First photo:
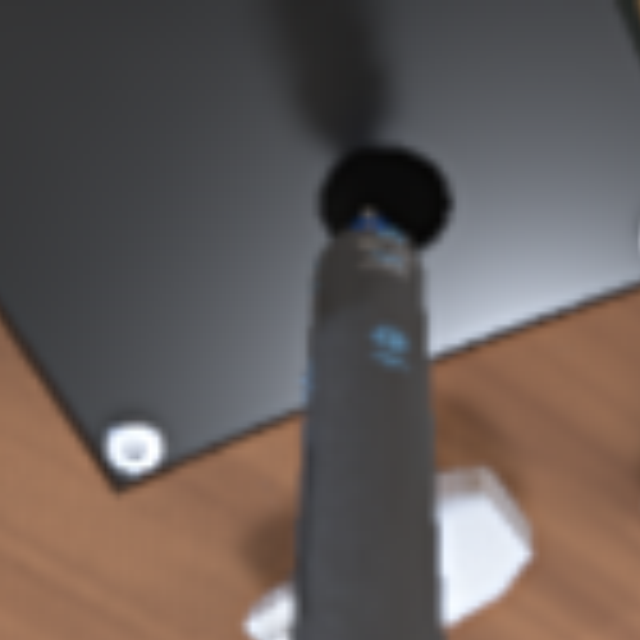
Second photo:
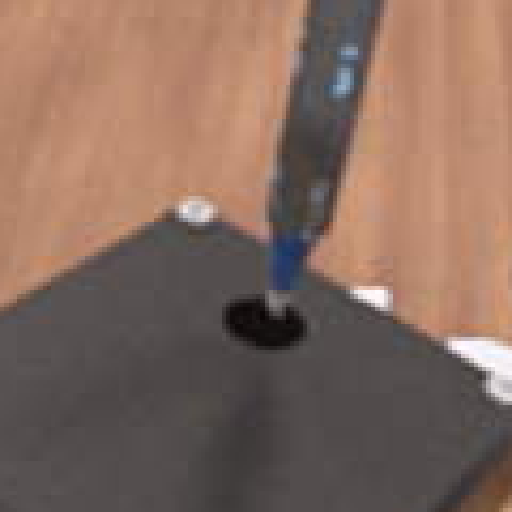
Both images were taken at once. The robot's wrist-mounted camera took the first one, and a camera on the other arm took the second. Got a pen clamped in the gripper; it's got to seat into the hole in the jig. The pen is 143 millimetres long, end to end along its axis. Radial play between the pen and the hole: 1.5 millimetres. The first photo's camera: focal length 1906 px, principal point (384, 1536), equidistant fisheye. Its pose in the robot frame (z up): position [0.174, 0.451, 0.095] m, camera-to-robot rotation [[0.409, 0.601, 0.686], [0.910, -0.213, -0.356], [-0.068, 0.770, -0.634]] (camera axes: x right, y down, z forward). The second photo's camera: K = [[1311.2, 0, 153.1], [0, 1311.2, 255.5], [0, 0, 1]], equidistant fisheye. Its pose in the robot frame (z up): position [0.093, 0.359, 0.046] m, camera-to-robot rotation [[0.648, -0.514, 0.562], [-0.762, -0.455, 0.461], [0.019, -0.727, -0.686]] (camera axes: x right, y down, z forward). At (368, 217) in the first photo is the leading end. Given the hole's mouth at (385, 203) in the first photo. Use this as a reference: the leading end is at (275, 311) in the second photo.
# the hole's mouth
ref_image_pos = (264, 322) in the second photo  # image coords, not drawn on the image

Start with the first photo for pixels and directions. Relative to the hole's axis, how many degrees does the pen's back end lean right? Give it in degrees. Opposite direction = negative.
0

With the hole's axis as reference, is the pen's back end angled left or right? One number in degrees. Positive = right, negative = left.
0

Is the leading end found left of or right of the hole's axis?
Left

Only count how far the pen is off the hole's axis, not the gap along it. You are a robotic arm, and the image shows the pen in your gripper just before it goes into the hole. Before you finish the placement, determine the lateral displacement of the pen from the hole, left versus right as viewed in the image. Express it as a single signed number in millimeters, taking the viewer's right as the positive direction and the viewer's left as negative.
-1 mm
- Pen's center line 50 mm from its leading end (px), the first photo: (368, 462)
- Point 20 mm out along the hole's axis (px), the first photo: (386, 282)
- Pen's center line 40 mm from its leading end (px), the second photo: (336, 48)
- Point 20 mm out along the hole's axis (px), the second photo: (292, 202)
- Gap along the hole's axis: 3 mm
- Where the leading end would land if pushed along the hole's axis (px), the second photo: (271, 328)
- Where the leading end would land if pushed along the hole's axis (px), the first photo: (368, 206)
